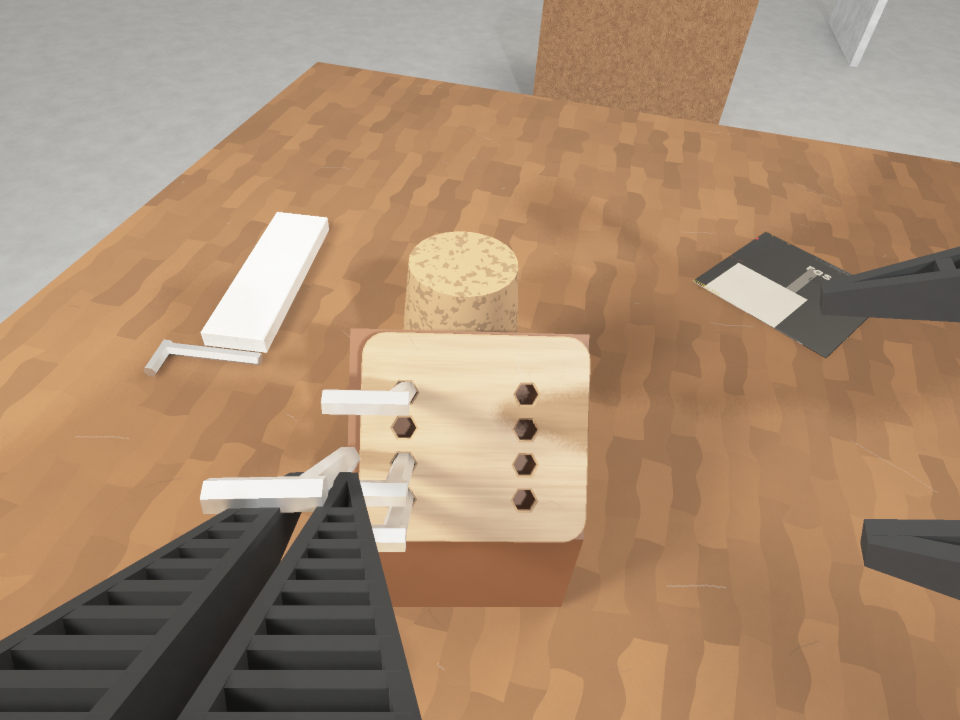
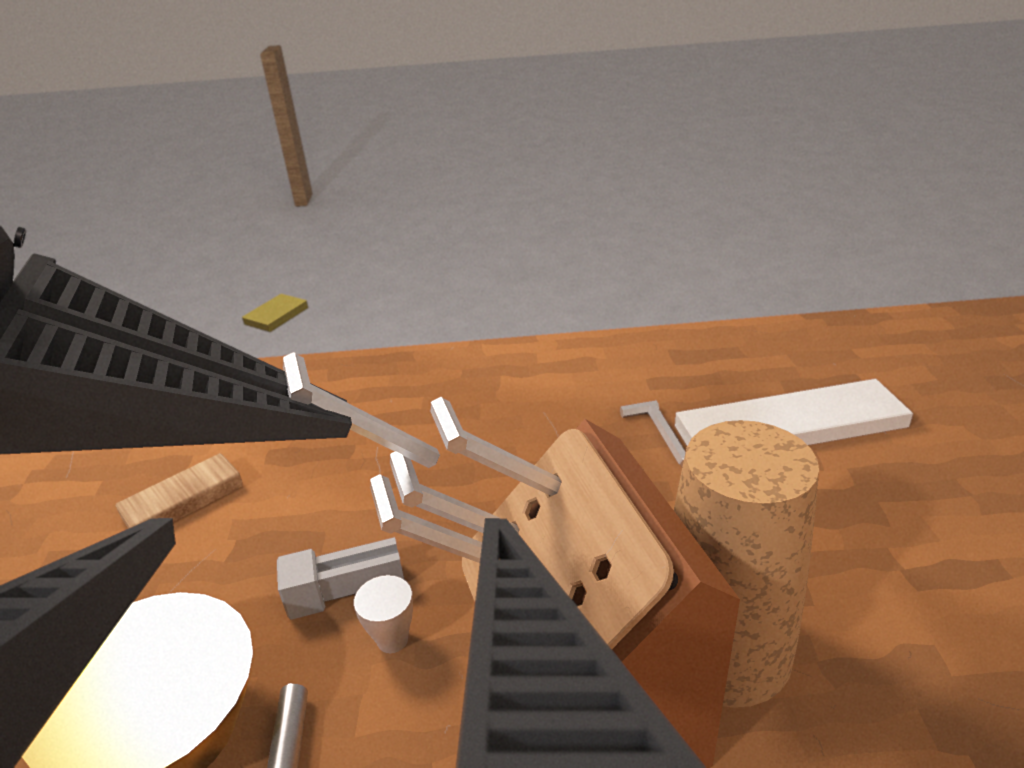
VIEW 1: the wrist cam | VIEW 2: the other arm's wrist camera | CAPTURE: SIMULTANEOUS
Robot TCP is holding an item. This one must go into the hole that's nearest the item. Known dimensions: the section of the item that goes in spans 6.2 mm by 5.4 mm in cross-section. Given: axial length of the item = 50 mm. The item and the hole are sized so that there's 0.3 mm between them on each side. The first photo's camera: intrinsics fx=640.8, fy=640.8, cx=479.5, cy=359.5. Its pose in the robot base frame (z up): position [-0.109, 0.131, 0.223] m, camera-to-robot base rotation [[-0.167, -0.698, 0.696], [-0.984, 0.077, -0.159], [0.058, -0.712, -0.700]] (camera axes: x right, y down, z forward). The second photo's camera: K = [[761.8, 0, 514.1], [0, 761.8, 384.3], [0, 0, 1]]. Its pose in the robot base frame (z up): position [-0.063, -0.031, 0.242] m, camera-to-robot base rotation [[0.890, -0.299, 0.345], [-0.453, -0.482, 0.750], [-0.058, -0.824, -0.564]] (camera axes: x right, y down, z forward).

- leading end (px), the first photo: [348, 458]
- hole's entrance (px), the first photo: [404, 428]
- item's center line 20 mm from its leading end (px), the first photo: [333, 470]
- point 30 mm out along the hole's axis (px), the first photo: [397, 442]
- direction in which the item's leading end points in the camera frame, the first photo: [-0.06, 0.02, 1.00]
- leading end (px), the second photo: [434, 458]
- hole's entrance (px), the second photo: [531, 509]
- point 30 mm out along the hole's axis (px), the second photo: [456, 476]
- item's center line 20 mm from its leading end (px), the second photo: [380, 432]
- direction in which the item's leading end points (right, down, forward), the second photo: [0.70, 0.44, 0.57]
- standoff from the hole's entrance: 32.3 mm
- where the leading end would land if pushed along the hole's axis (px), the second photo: [512, 494]
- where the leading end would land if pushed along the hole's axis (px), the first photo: [364, 439]
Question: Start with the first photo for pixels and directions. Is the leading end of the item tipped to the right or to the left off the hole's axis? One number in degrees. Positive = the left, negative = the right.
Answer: 0
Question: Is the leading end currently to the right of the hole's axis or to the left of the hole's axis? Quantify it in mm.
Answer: 11.5 mm left
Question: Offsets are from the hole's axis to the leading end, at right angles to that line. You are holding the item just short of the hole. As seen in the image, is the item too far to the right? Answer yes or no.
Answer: No
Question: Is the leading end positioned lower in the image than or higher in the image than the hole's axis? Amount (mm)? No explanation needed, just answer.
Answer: 3.3 mm lower
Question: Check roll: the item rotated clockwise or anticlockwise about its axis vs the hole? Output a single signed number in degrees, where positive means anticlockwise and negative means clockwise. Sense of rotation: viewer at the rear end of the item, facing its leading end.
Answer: 2
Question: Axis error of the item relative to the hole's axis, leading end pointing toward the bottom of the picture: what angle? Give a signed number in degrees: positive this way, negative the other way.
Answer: 2
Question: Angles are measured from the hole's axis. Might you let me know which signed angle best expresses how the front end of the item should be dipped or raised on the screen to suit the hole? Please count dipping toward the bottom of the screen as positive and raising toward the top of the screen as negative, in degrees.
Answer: -2°
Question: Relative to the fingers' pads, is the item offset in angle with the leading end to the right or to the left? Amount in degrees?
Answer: 3° left
